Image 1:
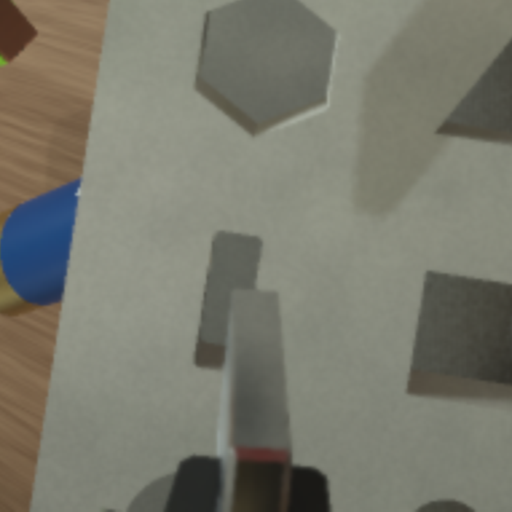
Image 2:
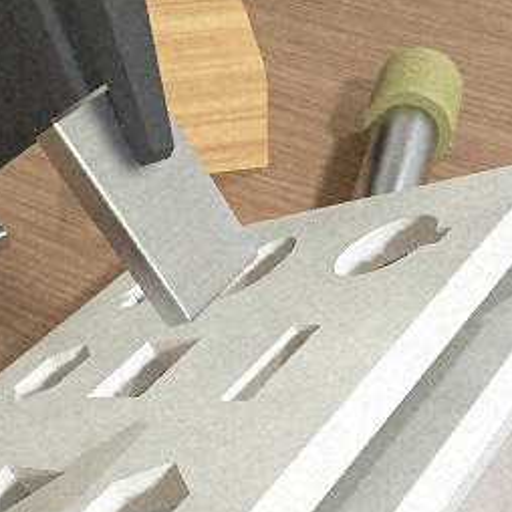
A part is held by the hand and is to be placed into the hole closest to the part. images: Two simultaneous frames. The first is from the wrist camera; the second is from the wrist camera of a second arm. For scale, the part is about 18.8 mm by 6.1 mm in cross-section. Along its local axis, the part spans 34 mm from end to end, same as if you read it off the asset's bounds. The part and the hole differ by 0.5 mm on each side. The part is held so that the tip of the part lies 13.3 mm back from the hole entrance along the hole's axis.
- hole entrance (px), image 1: [228, 302]
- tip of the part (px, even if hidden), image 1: [248, 360]
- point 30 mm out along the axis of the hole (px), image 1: [203, 431]
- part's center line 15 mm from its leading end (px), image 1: [249, 431]
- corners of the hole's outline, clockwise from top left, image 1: [214, 229], [263, 237], [241, 374], [192, 366]
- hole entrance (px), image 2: [271, 361]
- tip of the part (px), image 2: [216, 291]
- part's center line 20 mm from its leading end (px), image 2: [141, 180]
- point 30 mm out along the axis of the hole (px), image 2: [174, 194]
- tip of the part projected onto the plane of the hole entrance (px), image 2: [256, 360]
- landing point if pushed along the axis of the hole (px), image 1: [255, 309]
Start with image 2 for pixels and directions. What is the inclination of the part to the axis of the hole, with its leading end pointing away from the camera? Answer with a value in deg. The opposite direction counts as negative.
-3.0
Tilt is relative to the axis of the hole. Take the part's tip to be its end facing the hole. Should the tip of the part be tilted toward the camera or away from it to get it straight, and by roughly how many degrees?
Away from the camera, 3.0°
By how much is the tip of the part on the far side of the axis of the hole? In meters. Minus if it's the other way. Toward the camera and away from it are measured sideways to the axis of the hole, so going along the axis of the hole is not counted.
0.0034
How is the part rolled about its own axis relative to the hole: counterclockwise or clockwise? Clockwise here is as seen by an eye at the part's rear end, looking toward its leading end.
counterclockwise
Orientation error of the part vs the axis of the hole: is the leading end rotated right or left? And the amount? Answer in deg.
3.2° right
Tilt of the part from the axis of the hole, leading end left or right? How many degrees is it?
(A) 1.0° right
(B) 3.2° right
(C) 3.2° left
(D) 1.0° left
B
